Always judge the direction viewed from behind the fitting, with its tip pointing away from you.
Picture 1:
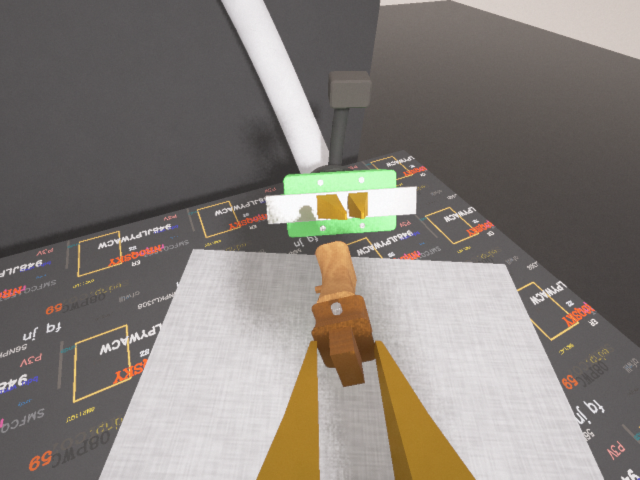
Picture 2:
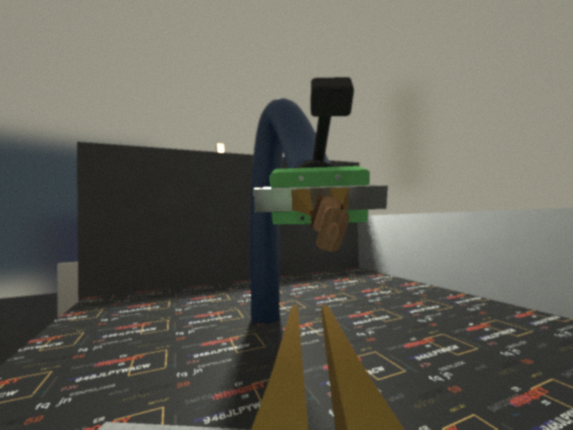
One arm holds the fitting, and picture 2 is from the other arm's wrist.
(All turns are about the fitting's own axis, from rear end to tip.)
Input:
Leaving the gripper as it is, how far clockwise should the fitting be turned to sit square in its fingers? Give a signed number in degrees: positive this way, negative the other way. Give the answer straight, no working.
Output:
17
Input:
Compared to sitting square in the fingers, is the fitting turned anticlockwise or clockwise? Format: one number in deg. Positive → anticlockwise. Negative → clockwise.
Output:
17
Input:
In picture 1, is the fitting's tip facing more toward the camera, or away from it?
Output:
Away
